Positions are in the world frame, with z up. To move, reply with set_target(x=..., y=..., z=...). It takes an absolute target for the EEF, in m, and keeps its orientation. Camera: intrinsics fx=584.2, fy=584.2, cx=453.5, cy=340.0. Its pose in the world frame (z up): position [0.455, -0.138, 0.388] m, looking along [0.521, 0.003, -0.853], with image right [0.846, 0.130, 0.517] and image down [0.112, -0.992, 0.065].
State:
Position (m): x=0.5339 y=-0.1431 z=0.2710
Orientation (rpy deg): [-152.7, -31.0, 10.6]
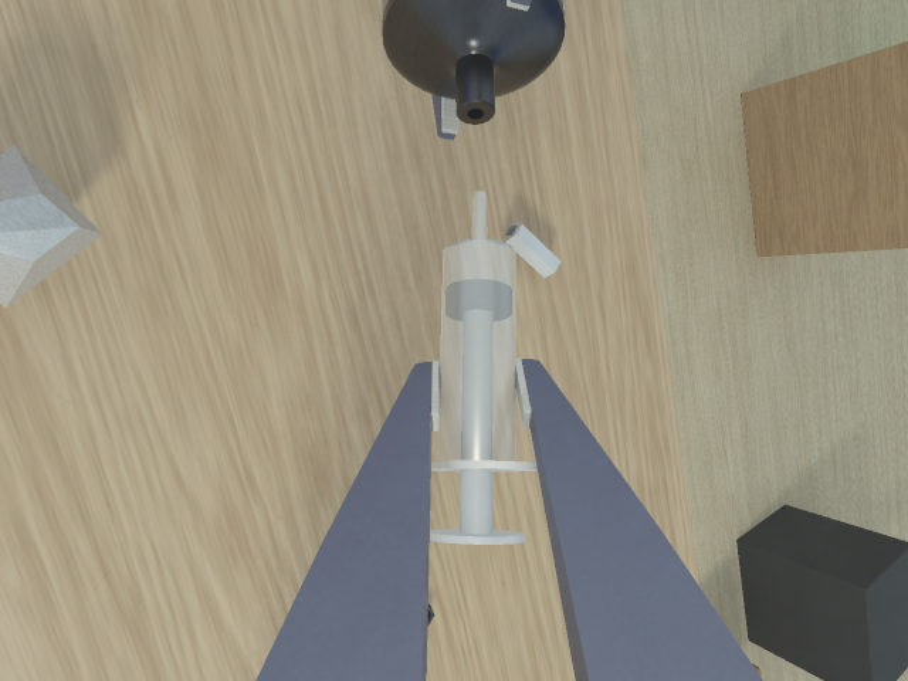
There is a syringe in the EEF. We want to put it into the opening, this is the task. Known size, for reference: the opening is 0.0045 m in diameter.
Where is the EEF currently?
x=0.5339 y=-0.1431 z=0.2710
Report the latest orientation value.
[-152.7, -31.0, 10.6]
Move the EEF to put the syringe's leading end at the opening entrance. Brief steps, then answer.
Now at x=0.5339 y=-0.1431 z=0.2710
Move by x=-0.0014 y=0.0215 z=-0.0049
x: 0.5339 - 0.0014 = 0.5325
y: -0.1431 + 0.0215 = -0.1216
z: 0.2710 - 0.0049 = 0.2661
So: set_target(x=0.5325, y=-0.1216, z=0.2661)
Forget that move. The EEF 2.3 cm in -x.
set_target(x=0.5109, y=-0.1431, z=0.2710)
